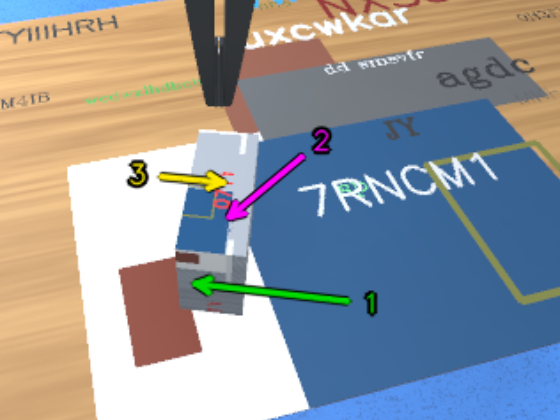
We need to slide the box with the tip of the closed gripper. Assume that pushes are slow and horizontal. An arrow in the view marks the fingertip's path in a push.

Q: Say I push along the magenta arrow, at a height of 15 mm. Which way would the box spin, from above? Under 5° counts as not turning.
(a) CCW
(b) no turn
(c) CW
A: a
